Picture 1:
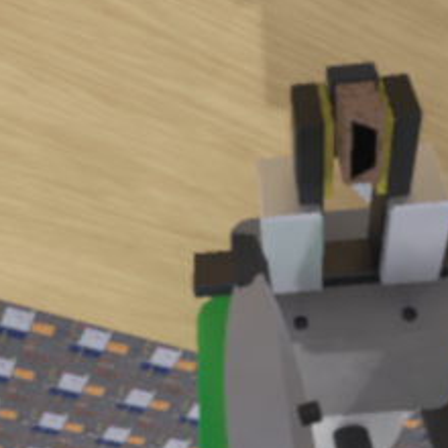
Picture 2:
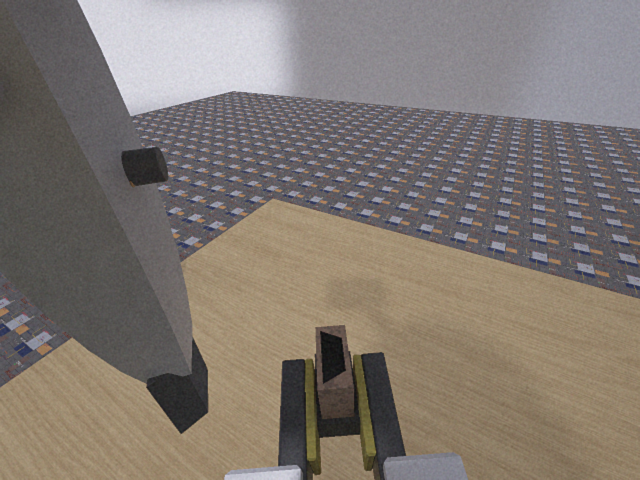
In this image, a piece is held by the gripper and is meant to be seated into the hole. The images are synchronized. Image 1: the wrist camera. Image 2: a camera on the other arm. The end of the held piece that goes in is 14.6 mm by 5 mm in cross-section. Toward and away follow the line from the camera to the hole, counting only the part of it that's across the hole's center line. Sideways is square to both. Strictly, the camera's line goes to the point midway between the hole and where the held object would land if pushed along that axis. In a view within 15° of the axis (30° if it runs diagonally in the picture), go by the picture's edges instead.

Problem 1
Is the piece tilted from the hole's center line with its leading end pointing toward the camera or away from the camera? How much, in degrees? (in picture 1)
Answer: Toward, 1°
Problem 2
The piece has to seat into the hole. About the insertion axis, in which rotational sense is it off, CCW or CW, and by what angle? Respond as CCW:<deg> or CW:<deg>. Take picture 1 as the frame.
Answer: CCW:15
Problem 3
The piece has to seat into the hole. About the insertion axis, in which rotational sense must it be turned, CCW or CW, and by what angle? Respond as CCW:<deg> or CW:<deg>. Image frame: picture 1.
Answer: CW:15
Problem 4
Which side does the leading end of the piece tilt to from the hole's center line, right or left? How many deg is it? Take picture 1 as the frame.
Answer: Left, 2°
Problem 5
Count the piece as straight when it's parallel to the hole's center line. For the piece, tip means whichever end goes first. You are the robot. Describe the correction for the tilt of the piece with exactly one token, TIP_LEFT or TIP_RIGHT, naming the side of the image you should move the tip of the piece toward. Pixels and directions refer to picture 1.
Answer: TIP_RIGHT
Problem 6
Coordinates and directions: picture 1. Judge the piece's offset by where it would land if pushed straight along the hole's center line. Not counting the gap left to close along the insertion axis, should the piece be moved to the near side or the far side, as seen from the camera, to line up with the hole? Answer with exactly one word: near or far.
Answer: near
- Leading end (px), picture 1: (252, 250)
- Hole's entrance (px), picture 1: (363, 150)
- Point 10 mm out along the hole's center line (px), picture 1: (371, 172)
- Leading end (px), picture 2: (196, 394)
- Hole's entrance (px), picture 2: (332, 354)
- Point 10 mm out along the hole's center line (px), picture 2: (330, 331)
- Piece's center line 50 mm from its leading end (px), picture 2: (67, 165)
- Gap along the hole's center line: 14.5 mm
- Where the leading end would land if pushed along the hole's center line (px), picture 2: (215, 425)
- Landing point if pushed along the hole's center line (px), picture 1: (250, 214)
